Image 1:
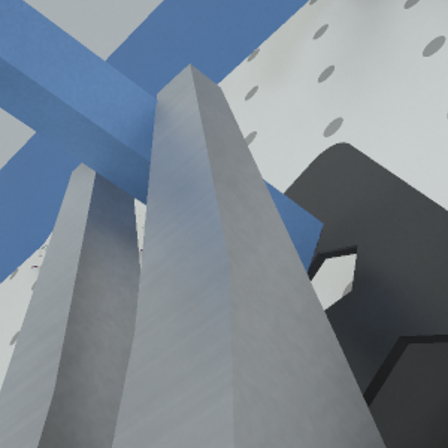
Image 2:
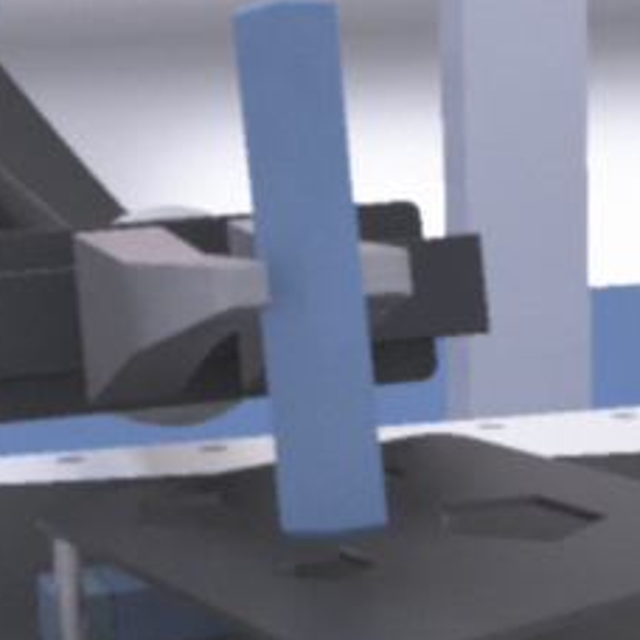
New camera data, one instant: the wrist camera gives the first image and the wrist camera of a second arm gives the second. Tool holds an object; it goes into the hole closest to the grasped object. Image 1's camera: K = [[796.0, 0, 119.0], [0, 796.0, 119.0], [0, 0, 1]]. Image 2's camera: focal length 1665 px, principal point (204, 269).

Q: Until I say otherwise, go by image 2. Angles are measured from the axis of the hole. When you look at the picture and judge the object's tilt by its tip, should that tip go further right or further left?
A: The tip should go further left.
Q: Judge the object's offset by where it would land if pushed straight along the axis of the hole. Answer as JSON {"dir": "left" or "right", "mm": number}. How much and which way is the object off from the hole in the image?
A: {"dir": "right", "mm": 2.4}
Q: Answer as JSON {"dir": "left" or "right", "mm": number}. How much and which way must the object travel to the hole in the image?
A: {"dir": "left", "mm": 2.4}
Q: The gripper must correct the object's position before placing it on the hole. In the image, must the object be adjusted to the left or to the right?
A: To the left
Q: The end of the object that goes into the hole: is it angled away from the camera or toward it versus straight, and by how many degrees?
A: Toward the camera, 10.0°
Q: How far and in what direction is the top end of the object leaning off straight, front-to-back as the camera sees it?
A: 10.0° away from the camera
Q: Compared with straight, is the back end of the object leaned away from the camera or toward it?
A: Away from the camera
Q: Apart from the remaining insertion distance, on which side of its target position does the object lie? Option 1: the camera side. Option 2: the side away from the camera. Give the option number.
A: 1
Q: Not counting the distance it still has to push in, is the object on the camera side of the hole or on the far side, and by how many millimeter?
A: On the camera side, 3.8 mm.
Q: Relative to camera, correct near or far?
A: Far
